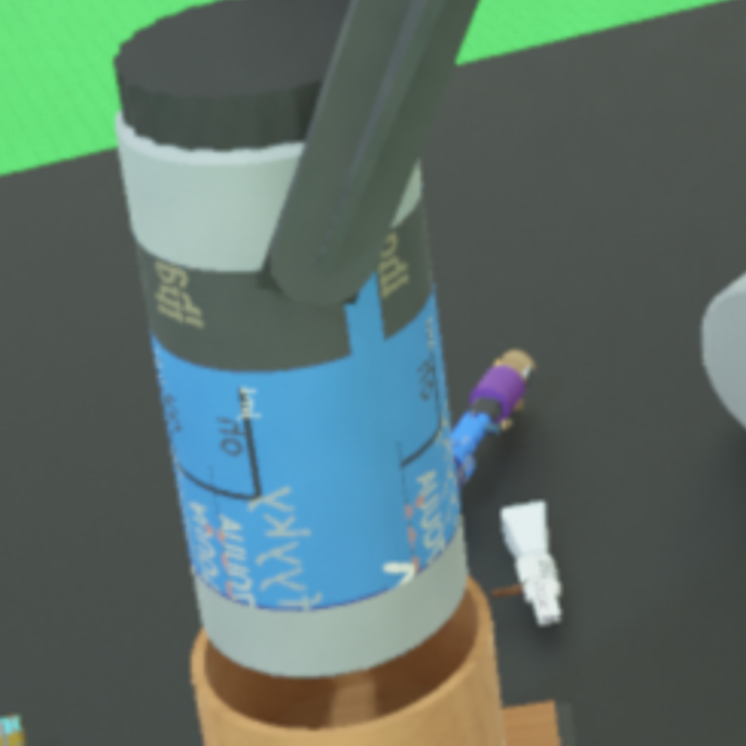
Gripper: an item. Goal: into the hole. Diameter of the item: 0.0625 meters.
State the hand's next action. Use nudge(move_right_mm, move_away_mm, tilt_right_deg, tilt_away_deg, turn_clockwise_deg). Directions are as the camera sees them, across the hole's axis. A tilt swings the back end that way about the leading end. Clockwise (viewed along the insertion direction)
nudge(0.0, 0.0, 0, 0, 0)

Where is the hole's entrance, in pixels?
(342, 636)

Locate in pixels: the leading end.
(336, 595)

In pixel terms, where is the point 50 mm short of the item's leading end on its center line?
(309, 415)

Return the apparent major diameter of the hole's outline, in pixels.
280 px

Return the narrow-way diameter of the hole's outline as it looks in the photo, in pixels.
169 px

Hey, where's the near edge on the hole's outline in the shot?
(355, 725)

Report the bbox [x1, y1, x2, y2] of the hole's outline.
[203, 553, 478, 729]

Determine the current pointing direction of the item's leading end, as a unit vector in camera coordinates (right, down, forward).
[0.06, 0.93, 0.37]

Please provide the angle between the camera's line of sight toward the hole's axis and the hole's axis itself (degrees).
53.2 deg

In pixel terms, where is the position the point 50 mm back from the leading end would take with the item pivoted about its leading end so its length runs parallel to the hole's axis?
(309, 415)

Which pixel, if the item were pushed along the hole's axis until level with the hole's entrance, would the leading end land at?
(342, 636)

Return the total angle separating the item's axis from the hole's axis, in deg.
0.0 deg
